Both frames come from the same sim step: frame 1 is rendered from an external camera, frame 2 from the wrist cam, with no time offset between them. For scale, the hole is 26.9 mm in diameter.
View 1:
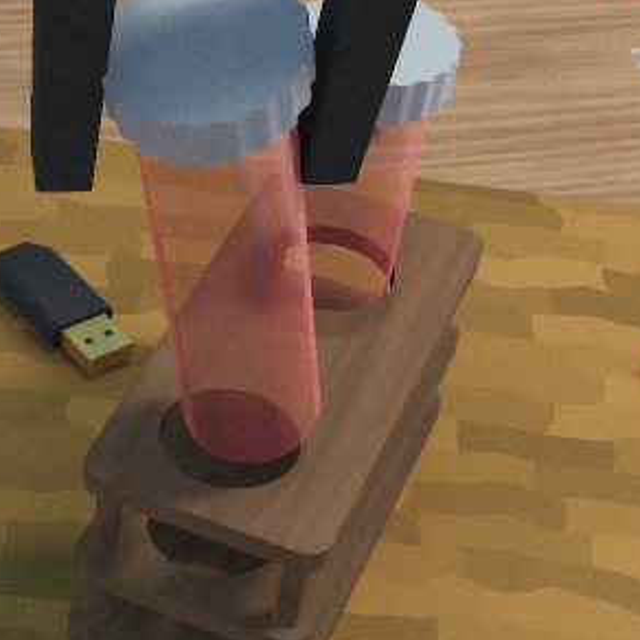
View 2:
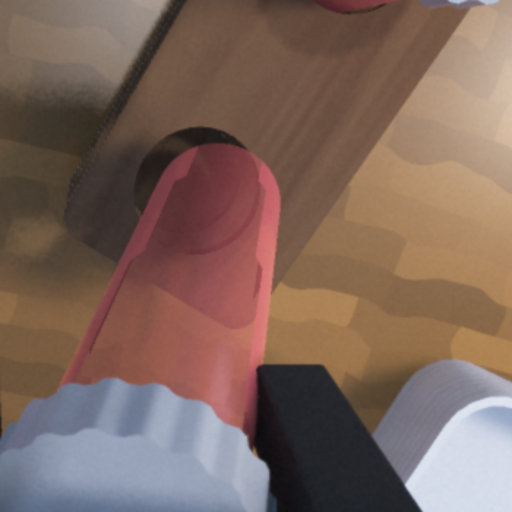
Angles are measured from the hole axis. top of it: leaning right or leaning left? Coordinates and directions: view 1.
left
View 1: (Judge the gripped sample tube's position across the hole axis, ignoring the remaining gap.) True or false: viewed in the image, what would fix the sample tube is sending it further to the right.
False
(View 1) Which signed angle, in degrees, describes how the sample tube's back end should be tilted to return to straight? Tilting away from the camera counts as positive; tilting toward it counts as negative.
+16°
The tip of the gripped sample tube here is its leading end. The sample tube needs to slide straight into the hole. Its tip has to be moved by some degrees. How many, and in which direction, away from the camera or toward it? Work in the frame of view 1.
16 degrees, toward the camera.
